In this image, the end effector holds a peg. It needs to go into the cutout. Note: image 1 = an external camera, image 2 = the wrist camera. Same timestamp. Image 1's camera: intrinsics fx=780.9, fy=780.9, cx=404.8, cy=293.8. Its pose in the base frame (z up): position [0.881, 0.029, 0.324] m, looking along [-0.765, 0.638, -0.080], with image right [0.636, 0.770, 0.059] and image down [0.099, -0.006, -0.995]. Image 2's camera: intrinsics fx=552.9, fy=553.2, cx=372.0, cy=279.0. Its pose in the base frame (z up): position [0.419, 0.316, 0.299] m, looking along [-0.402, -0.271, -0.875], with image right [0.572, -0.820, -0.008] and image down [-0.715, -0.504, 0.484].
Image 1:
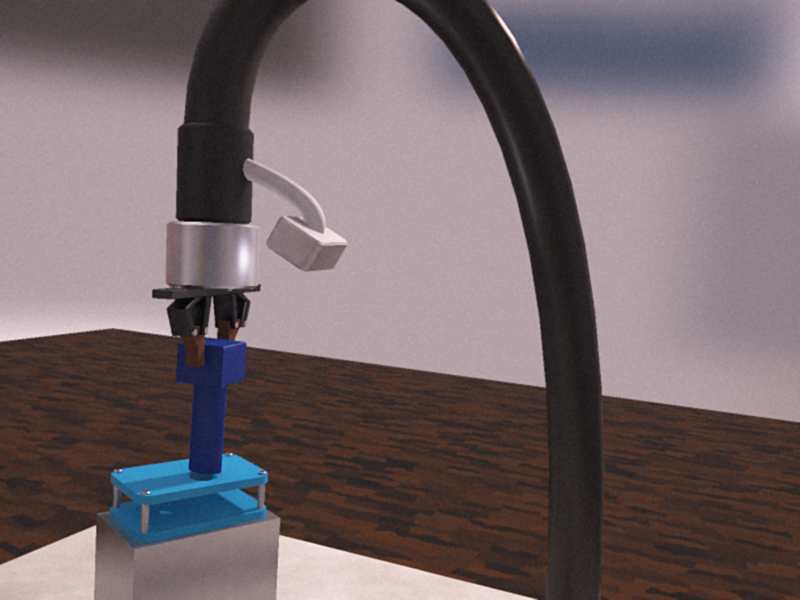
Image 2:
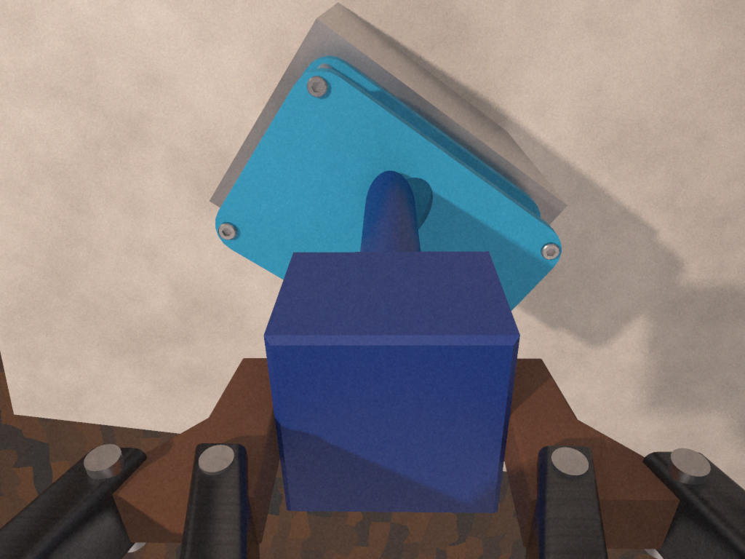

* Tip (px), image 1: (204, 470)
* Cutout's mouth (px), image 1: (199, 475)
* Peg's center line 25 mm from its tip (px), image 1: (207, 436)
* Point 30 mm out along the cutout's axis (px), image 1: (201, 434)
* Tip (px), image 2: (390, 211)
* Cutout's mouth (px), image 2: (399, 213)
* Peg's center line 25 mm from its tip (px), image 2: (390, 246)
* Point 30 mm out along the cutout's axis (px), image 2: (403, 257)
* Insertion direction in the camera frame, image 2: [0.01, -0.48, 0.87]
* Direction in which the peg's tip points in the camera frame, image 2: [0.03, -0.47, 0.88]
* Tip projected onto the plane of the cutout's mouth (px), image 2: (389, 207)
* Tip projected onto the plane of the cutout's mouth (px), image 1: (204, 475)

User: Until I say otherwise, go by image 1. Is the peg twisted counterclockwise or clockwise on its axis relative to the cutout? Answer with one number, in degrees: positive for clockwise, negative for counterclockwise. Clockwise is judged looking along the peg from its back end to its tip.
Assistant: -36

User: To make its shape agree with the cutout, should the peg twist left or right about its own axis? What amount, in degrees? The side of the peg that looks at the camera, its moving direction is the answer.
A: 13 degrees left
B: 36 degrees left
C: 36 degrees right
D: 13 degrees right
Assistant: B

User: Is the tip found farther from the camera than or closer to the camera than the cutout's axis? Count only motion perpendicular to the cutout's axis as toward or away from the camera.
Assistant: Farther

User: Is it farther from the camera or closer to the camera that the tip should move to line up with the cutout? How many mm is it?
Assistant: 1.6 mm closer

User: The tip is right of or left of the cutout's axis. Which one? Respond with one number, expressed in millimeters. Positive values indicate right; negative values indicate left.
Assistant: 3.4

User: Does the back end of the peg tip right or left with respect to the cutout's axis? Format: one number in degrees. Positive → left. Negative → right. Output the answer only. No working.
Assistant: -1

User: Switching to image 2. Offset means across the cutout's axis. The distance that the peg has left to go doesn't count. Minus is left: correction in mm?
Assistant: 2.8 mm

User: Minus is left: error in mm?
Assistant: -2.8 mm

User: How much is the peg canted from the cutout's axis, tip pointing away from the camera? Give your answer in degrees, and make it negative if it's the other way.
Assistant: 1
